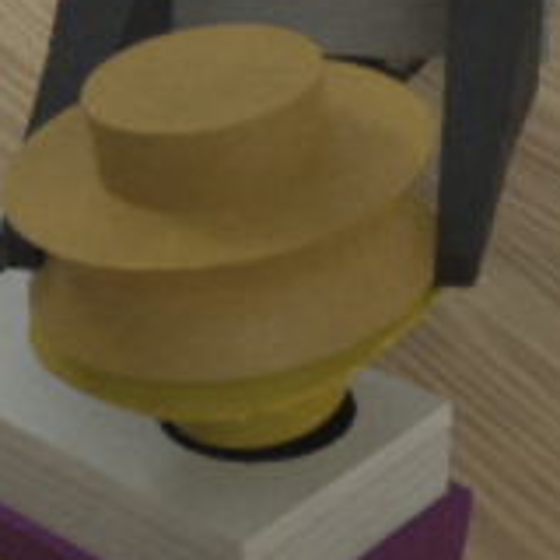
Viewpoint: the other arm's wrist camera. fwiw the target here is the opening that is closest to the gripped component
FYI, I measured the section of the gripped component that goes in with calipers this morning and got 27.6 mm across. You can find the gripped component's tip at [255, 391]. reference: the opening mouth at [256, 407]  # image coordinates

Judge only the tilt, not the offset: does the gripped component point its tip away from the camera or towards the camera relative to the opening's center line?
Away
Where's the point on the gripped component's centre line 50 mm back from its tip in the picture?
[202, 81]
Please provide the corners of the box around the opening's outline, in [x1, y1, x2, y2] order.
[156, 356, 357, 463]
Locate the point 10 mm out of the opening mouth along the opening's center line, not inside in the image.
[254, 348]
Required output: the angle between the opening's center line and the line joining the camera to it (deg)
58°
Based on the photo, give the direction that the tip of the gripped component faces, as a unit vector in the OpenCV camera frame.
[0.15, 0.81, 0.56]
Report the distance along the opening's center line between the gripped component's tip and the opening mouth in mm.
3.3 mm
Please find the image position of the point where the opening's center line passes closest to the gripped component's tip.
[255, 387]
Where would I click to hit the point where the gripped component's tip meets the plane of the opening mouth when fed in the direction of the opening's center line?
[256, 411]
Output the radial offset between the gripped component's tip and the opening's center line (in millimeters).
1.1 mm
